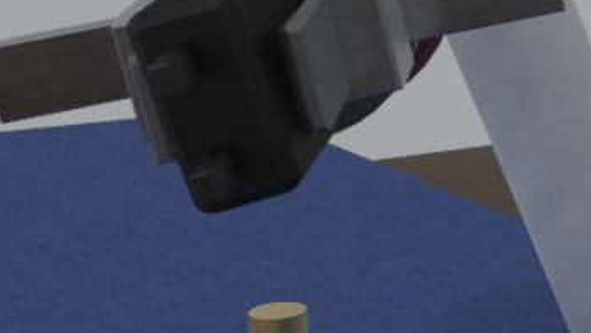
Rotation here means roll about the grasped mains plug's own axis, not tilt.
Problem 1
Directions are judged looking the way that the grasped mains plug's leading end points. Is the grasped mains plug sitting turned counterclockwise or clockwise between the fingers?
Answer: Clockwise
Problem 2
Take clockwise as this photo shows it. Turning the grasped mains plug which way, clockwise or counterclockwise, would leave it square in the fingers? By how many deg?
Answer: Clockwise, 6°
